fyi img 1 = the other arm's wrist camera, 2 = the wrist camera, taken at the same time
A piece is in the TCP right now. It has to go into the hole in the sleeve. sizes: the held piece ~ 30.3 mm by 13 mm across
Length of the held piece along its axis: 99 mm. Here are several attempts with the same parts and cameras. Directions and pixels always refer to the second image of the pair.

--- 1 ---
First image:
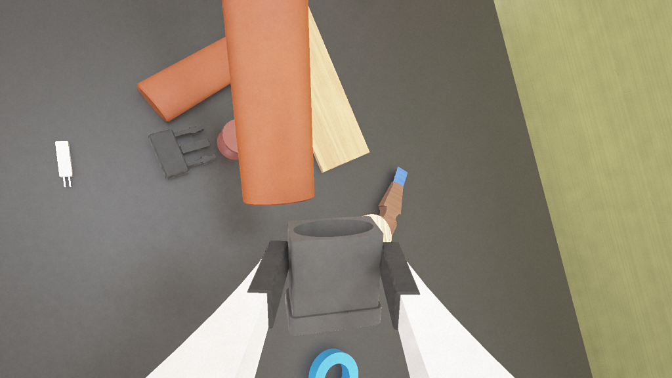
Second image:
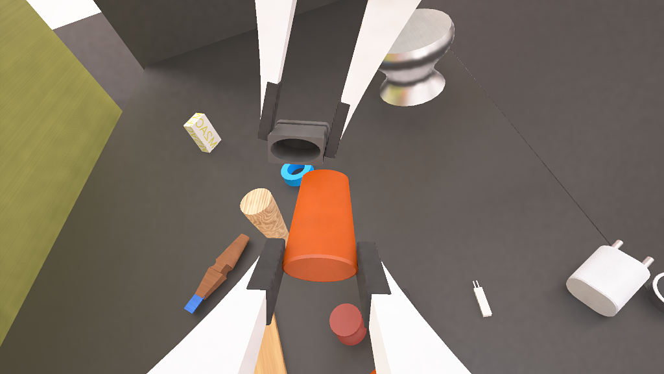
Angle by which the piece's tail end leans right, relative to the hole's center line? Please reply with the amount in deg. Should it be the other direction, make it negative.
2

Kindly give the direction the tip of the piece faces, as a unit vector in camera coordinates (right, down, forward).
[0.00, -0.38, 0.92]

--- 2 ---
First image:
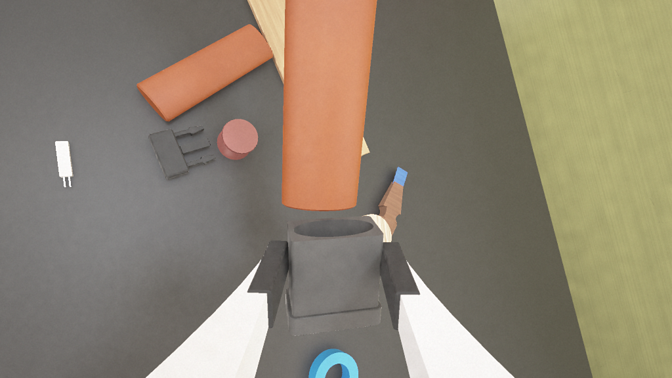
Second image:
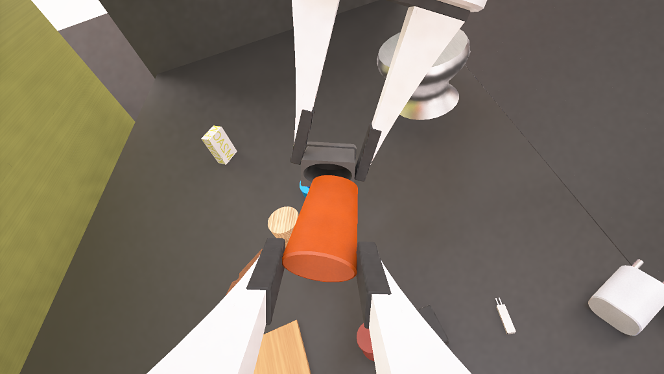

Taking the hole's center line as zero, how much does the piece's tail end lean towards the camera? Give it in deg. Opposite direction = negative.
2

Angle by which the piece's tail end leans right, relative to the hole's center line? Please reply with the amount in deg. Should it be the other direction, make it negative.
-2

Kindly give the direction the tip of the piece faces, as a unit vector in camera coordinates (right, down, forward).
[0.07, -0.33, 0.94]

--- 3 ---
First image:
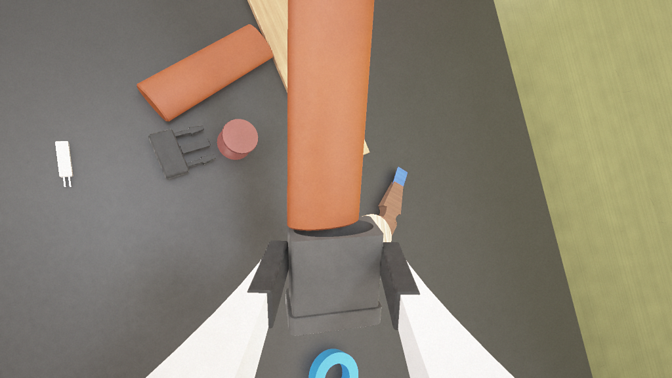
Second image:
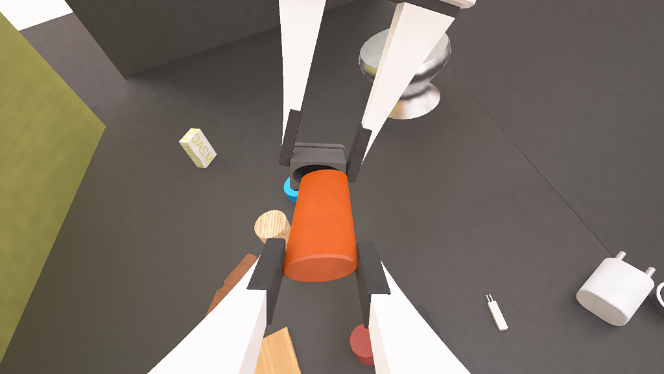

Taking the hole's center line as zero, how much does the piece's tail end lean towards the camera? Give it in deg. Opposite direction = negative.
0

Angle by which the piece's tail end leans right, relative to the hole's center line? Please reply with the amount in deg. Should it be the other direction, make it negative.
-1

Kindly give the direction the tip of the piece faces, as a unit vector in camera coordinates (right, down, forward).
[-0.01, -0.38, 0.92]

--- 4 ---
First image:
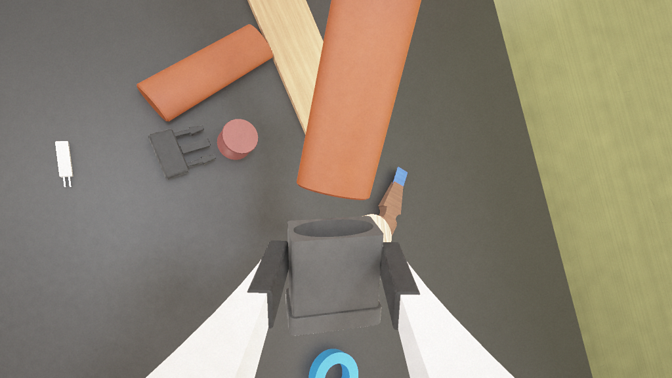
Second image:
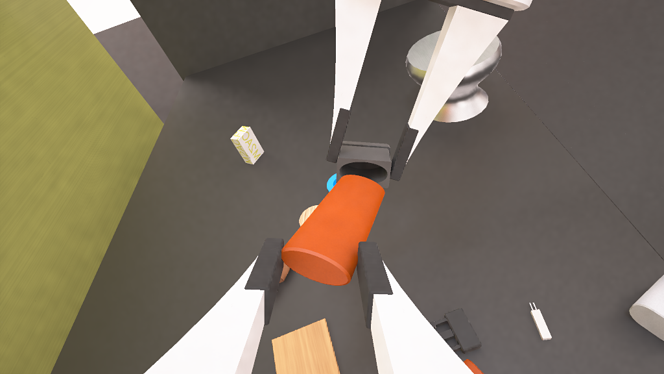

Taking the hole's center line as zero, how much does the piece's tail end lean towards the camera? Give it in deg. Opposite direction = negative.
2

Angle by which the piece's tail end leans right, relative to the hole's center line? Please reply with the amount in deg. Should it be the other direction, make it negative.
-11

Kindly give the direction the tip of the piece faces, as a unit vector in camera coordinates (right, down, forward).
[0.27, -0.33, 0.90]

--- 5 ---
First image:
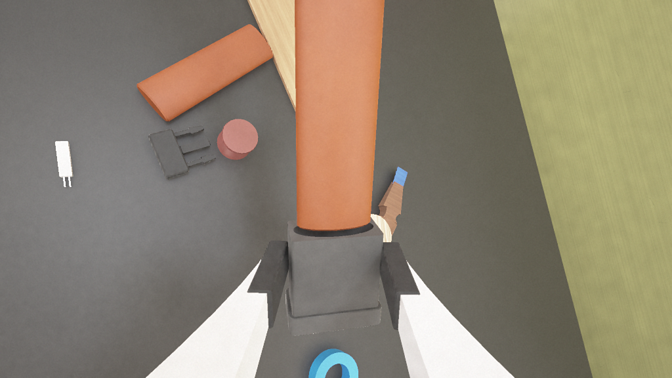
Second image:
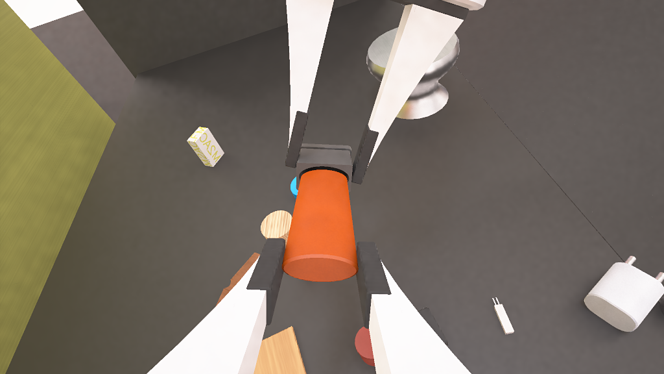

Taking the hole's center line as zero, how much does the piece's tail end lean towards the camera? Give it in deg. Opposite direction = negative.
0

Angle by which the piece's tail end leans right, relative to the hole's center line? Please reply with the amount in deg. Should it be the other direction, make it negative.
0

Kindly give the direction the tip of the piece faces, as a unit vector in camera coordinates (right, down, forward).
[-0.01, -0.38, 0.92]

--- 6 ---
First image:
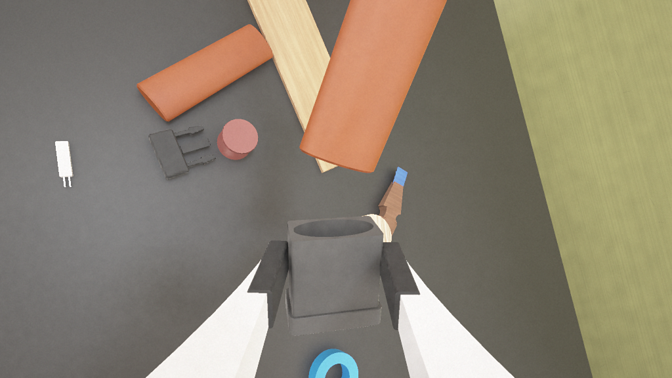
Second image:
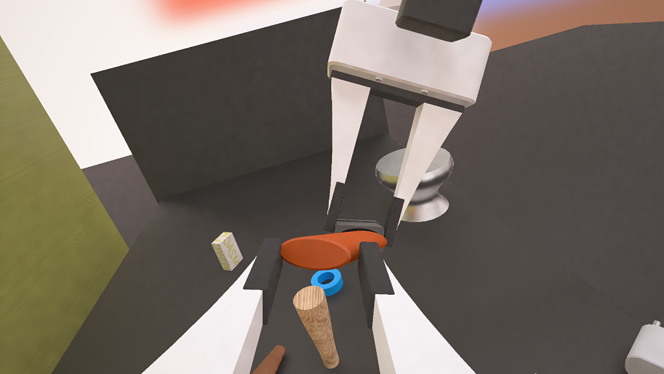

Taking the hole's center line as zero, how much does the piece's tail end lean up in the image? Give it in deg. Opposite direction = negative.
5

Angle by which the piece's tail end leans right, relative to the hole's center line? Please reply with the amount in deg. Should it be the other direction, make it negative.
-19

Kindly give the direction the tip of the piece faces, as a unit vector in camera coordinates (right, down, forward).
[0.29, 0.10, 0.95]
